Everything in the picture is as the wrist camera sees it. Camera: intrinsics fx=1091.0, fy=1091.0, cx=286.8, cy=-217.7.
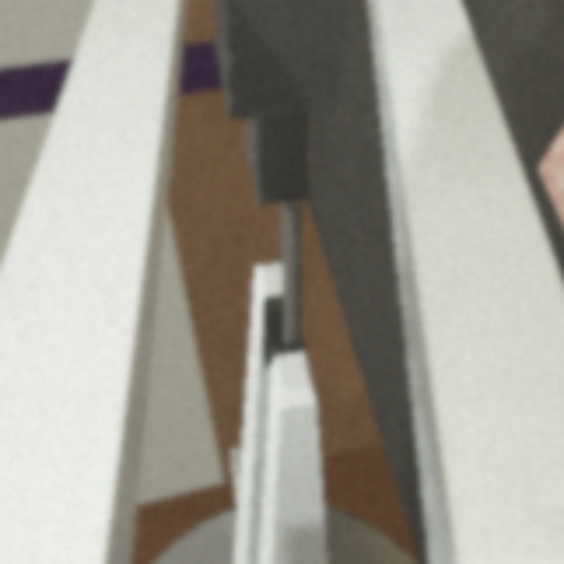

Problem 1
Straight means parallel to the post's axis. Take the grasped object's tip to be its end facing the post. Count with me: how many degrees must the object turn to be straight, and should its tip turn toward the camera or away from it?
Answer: 2 degrees, toward the camera.
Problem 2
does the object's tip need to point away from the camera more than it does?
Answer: no
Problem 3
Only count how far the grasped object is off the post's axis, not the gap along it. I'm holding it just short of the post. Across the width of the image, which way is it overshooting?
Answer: To the left.
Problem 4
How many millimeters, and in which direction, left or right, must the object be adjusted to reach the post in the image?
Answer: 2 mm, right
